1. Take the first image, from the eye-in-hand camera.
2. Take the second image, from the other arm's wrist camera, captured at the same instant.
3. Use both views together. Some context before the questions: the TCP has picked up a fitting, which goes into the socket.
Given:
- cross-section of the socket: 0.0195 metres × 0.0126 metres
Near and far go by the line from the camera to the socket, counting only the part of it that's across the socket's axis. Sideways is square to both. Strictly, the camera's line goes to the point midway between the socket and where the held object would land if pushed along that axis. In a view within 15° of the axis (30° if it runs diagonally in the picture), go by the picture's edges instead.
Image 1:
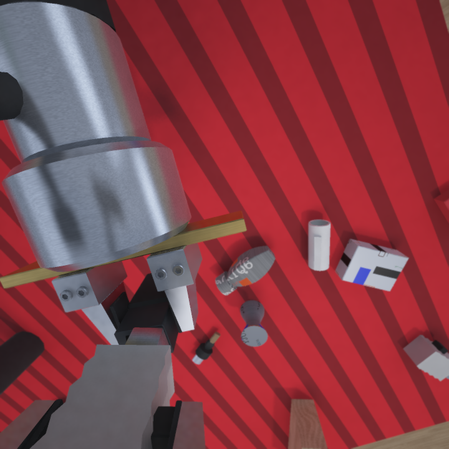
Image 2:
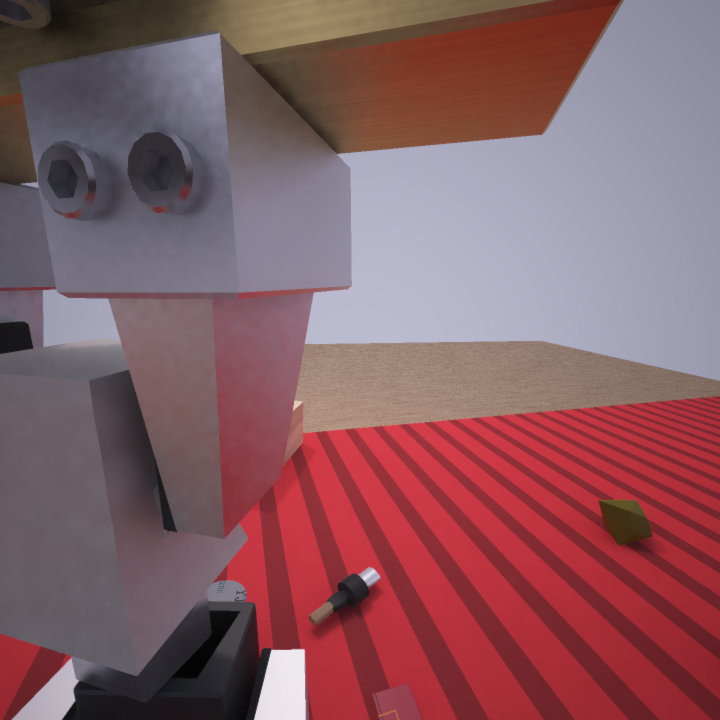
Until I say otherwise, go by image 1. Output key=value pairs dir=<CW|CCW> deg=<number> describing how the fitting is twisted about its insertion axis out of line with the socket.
dir=CW deg=13
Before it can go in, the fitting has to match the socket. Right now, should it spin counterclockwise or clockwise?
counterclockwise
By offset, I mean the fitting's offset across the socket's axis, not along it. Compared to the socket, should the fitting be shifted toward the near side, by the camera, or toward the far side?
Toward the far side, 5 mm.
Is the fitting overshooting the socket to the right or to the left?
right
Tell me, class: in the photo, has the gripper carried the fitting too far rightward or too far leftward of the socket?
It has carried it too far rightward.
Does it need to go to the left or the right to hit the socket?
left
